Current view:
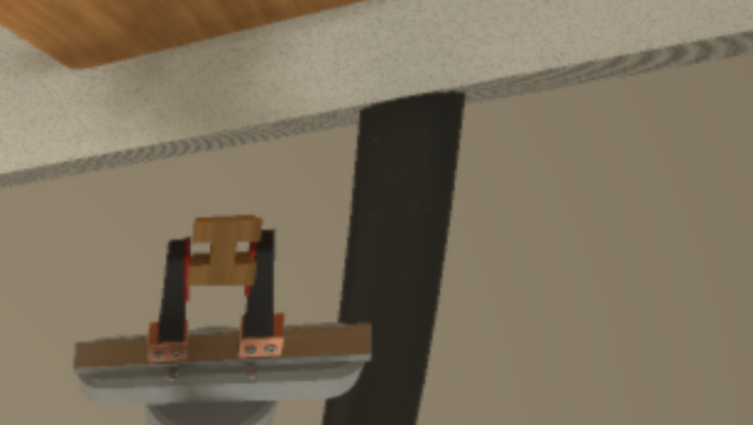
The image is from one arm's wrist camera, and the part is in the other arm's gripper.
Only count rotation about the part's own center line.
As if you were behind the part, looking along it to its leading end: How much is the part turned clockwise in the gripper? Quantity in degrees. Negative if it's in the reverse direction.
-4.0
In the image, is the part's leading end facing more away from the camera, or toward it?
Toward
